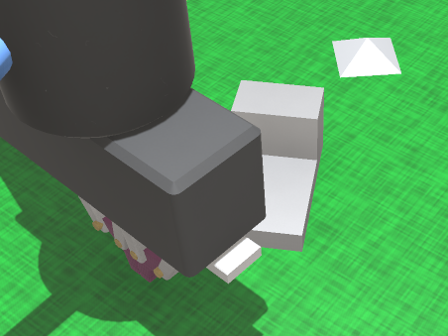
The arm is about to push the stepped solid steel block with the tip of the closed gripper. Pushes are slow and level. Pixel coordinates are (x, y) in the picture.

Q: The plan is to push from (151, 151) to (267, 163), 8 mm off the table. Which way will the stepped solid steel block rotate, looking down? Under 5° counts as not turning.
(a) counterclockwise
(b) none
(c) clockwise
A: b
